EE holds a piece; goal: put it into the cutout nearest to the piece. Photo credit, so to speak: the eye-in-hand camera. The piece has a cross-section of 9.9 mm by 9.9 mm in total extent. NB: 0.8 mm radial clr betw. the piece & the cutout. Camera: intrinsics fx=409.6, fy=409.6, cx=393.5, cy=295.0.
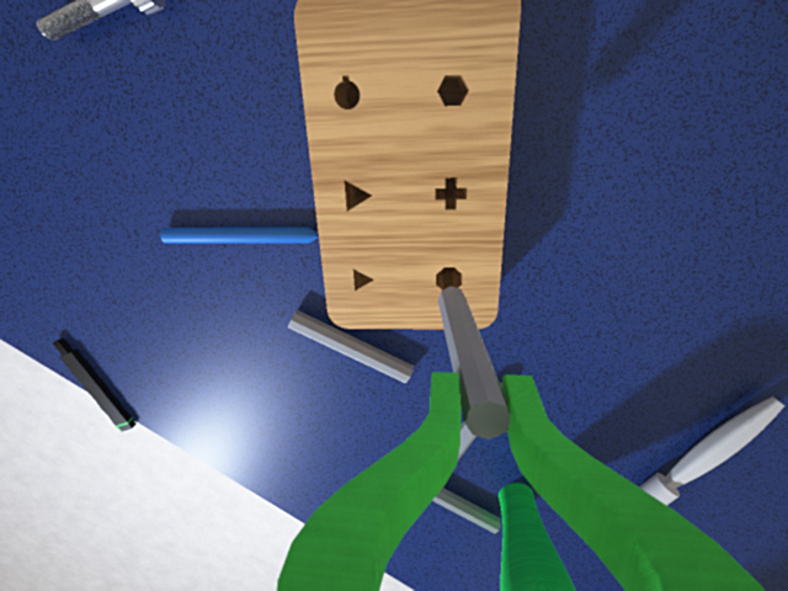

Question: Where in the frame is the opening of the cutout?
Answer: [449, 279]

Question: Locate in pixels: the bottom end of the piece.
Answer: [451, 299]

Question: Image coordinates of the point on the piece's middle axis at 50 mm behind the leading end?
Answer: [473, 368]

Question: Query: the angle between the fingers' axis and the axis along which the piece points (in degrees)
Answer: 6.1 degrees

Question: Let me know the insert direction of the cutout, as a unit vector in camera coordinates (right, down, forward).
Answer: [0.08, -0.41, 0.91]

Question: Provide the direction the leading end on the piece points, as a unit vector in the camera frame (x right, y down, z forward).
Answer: [0.02, -0.37, 0.93]

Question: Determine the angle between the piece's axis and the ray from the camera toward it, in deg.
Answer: 23.0 degrees

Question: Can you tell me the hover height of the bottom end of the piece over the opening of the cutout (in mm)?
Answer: 24 mm

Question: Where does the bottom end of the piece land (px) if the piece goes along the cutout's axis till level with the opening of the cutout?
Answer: [449, 276]

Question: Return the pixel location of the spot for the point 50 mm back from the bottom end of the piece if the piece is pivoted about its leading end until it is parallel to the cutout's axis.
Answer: [460, 376]

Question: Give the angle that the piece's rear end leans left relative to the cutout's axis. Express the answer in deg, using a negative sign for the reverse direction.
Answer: -4.1

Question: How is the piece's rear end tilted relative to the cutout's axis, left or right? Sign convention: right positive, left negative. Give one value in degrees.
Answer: +4.1

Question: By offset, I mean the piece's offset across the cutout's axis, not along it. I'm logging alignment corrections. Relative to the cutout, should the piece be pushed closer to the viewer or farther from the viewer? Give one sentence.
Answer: It should be pushed farther from the viewer.

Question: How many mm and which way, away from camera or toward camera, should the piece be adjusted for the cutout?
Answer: 2 mm away from the camera.

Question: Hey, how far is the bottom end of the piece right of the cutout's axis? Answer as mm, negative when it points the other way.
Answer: 0

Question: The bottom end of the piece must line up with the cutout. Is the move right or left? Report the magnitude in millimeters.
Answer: 0 mm

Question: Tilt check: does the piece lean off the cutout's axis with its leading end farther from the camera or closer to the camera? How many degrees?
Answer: farther, 2.4 degrees

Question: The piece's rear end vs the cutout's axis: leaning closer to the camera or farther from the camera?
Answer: closer
